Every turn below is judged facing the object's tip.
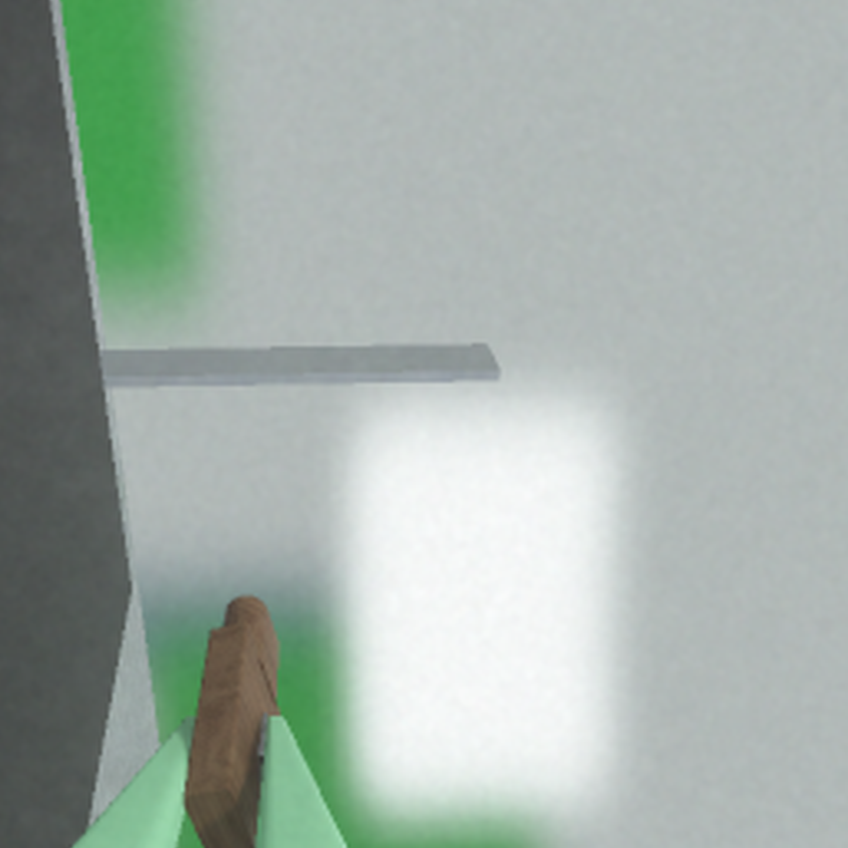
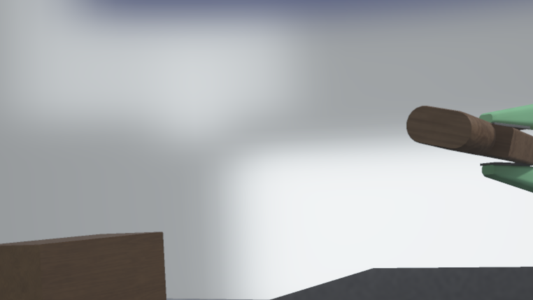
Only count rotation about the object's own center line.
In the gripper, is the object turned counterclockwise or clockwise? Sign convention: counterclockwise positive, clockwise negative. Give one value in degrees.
-15

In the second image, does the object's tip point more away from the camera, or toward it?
toward
